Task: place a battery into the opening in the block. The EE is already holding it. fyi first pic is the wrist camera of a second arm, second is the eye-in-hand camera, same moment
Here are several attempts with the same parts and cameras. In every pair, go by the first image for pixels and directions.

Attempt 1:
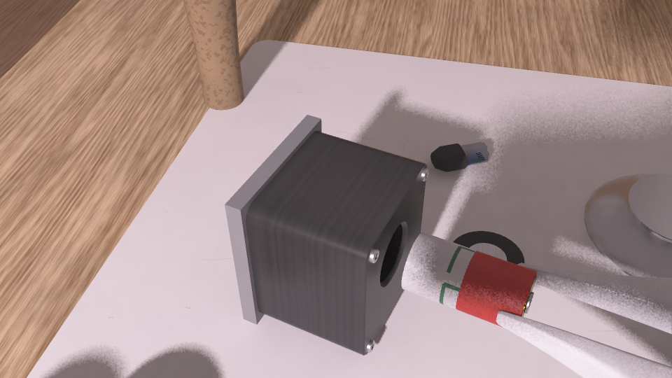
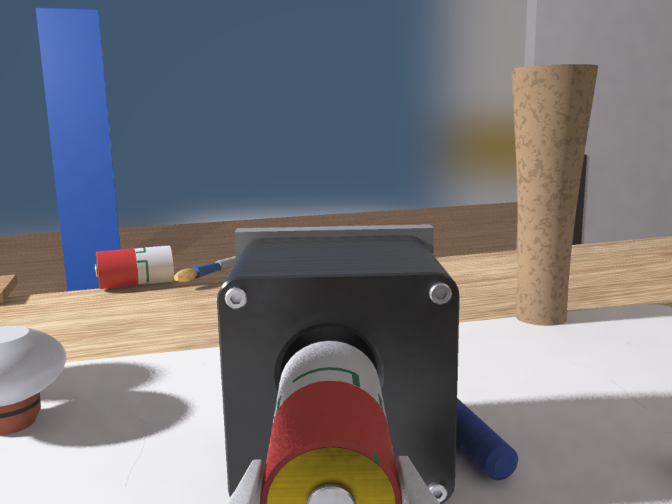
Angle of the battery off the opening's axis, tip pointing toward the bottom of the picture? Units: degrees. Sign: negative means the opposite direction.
-0.6
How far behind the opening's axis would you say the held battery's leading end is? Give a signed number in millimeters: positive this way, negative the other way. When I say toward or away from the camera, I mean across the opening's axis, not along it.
0
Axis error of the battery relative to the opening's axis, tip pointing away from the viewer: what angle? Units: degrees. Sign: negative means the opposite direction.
-0.2
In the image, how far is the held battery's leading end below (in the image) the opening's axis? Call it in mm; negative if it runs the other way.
0
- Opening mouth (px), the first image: x=394, y=254
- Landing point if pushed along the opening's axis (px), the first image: x=394, y=253

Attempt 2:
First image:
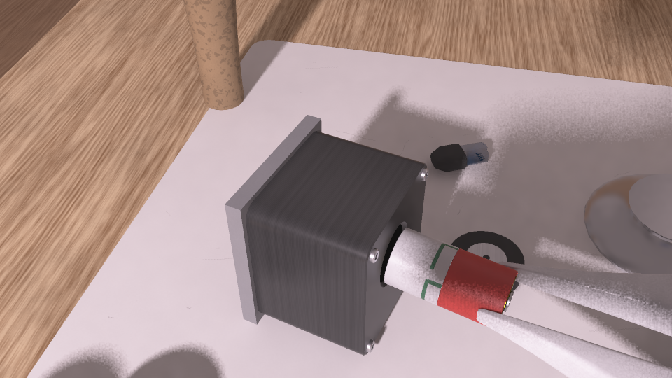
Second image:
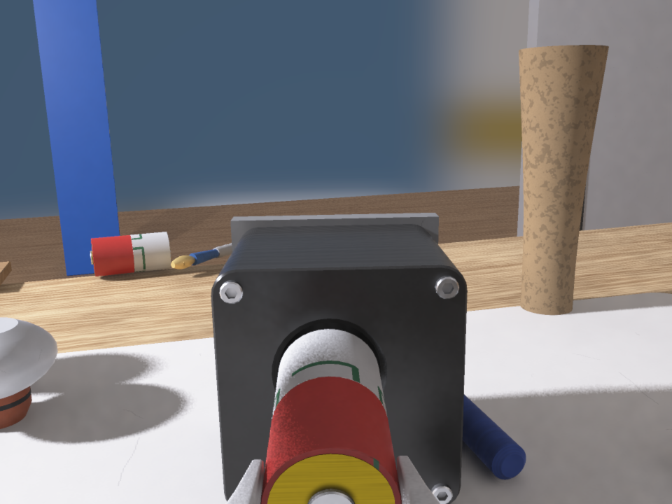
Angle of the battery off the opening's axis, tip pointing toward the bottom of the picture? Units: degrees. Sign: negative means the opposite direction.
-2.8
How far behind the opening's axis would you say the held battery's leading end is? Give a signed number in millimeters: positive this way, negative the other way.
0
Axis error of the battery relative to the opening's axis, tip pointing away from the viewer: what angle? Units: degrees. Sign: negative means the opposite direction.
-3.1
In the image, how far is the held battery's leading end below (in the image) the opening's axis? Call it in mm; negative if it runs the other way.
0
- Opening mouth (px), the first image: x=394, y=254
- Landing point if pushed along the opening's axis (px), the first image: x=393, y=254
